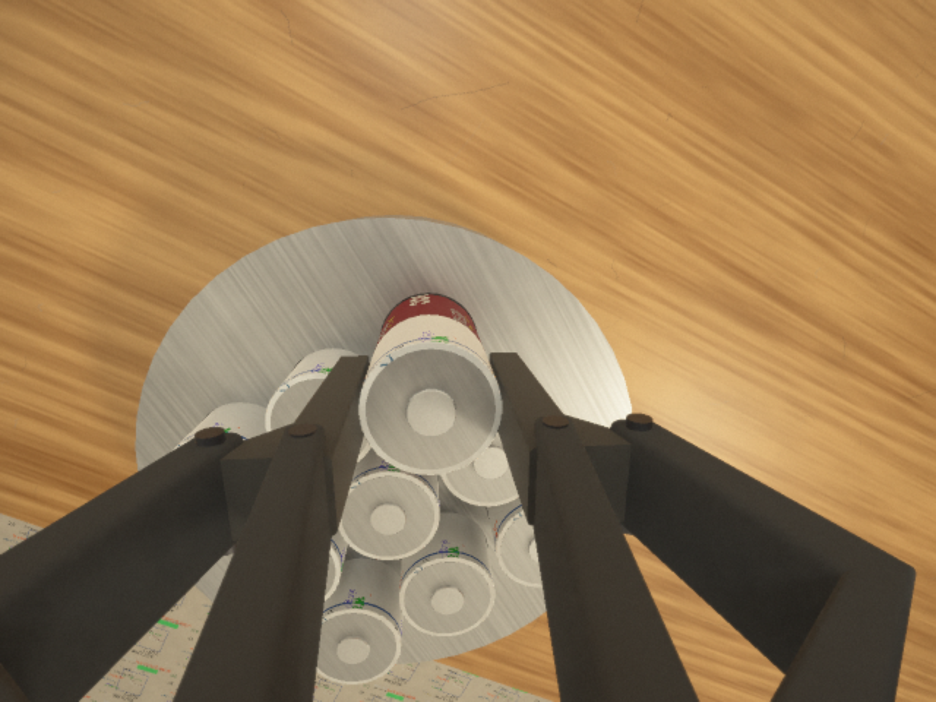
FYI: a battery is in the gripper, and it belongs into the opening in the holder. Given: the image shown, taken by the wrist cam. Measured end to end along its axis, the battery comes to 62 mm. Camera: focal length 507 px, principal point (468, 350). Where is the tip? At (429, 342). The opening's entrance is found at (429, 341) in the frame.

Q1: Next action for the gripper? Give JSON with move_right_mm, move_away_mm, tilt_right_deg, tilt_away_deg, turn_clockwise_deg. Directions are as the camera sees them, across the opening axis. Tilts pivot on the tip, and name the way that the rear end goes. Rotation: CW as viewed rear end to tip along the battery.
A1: {"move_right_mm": 0.0, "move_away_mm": -0.2, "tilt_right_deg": 0, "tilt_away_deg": 0, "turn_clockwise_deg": 0}
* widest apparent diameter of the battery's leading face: 96 px
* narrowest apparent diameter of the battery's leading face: 92 px
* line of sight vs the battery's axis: 15 deg
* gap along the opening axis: 0.2 mm
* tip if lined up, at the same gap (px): (429, 341)
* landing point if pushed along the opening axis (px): (429, 341)
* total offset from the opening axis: 0.2 mm
